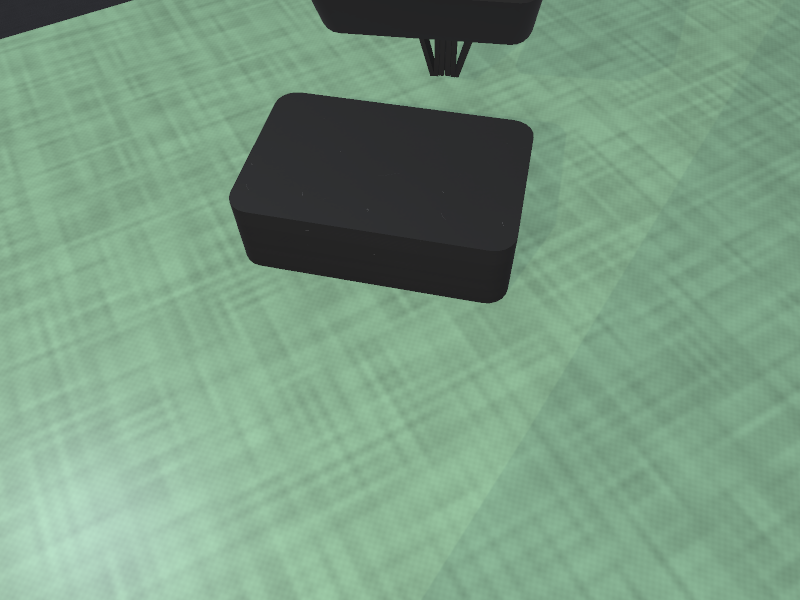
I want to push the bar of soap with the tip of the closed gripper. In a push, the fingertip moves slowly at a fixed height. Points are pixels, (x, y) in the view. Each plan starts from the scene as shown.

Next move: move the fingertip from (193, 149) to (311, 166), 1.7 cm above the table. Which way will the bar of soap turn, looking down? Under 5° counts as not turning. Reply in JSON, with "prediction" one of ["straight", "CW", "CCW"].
{"prediction": "straight"}

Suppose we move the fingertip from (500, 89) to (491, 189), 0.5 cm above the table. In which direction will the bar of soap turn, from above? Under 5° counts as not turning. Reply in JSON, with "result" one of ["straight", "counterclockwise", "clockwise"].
{"result": "clockwise"}

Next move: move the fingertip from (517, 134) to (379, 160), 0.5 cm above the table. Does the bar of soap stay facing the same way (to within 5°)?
No

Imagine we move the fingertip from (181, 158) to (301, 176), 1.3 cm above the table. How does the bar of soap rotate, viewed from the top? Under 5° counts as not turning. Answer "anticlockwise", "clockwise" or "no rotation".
no rotation
